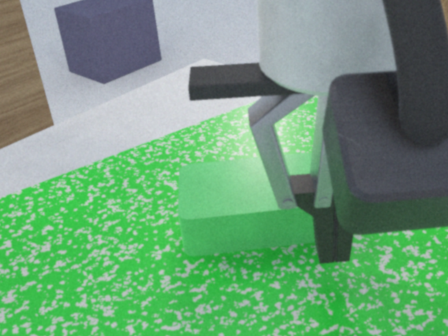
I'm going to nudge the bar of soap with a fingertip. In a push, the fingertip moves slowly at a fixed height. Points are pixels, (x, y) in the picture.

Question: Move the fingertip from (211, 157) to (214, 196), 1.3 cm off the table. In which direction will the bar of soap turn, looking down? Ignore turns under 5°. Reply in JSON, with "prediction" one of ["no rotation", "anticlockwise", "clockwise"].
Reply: {"prediction": "anticlockwise"}
